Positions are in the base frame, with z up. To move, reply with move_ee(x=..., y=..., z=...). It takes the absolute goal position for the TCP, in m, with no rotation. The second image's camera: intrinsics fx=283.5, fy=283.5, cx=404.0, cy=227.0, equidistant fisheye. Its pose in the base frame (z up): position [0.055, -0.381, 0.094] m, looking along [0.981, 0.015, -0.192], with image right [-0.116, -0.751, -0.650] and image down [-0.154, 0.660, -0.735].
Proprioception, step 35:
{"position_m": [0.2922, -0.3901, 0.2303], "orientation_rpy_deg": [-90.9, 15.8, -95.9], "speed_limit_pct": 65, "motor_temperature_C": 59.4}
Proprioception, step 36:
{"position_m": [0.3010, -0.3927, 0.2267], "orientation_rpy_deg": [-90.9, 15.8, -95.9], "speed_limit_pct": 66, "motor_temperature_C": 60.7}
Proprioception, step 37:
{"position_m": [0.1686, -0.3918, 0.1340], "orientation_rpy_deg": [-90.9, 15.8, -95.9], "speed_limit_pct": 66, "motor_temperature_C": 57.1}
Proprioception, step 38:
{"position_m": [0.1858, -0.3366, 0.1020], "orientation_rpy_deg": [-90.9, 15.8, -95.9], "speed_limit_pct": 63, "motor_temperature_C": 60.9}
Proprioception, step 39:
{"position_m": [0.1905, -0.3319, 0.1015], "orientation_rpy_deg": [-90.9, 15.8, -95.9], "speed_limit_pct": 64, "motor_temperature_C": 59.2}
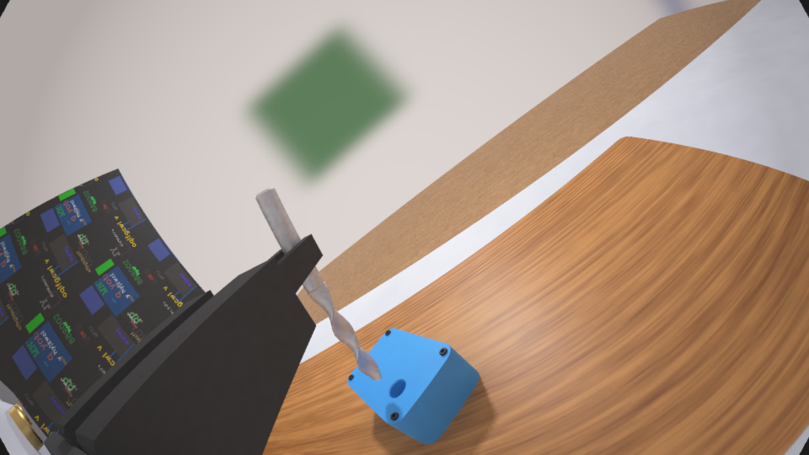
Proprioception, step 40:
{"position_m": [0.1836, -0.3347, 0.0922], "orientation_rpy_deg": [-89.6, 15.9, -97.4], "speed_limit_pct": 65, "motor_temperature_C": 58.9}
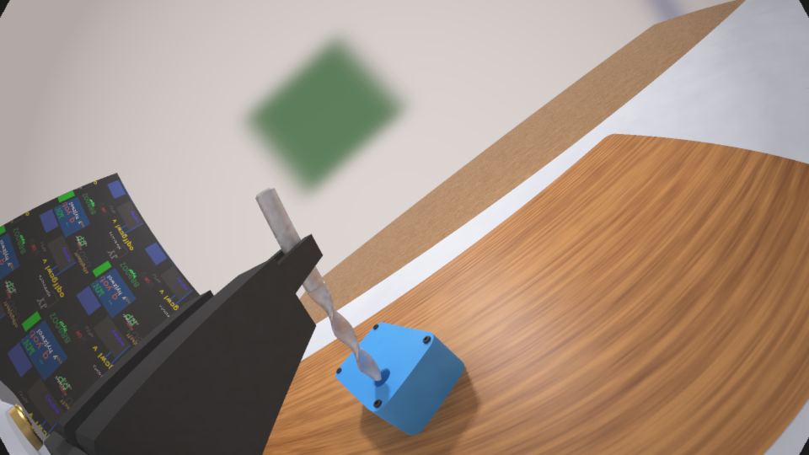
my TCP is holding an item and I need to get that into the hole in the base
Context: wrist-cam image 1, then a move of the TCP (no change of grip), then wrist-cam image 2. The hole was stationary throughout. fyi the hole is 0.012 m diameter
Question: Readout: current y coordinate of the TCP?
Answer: -0.3347
